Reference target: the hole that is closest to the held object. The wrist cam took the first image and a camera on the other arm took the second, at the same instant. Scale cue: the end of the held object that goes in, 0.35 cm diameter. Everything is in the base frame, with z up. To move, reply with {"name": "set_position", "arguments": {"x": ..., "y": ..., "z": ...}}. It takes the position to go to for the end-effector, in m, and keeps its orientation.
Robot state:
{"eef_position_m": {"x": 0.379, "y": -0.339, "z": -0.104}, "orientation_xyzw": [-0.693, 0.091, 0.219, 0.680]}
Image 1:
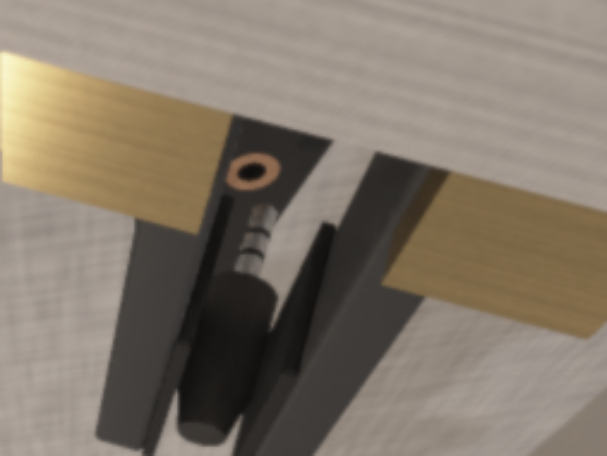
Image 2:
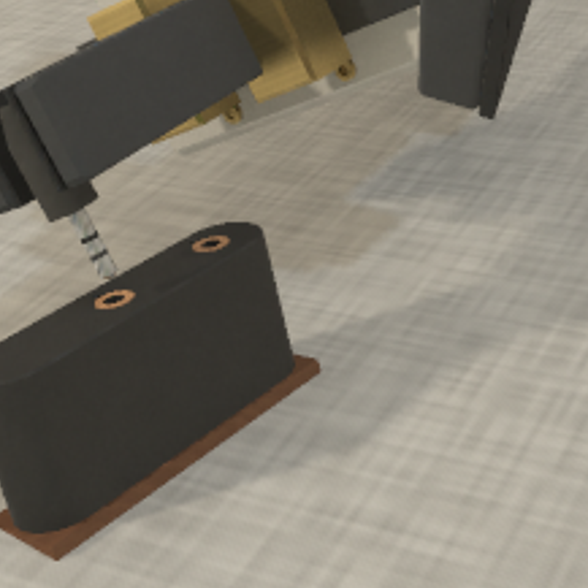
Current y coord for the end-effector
-0.339 m

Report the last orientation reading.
[-0.693, 0.091, 0.219, 0.680]
